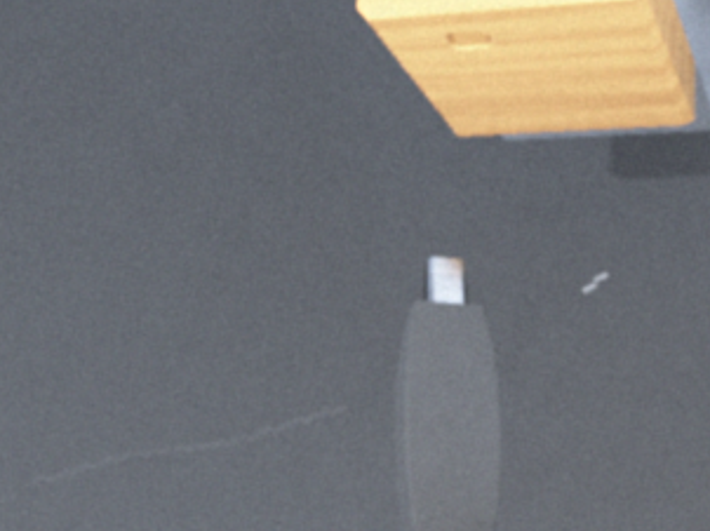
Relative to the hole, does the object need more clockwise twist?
No.
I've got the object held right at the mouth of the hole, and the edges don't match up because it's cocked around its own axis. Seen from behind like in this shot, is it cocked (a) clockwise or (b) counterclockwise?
a
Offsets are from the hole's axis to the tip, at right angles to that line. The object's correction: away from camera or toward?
Toward the camera.
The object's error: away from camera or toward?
Away from the camera.
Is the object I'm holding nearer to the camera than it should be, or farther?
It's farther than it should be.
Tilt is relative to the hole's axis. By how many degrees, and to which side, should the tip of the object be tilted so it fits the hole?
5° to the right
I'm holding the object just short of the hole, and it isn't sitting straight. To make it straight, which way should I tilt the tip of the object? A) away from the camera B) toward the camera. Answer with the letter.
B
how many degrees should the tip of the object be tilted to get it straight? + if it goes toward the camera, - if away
+9°
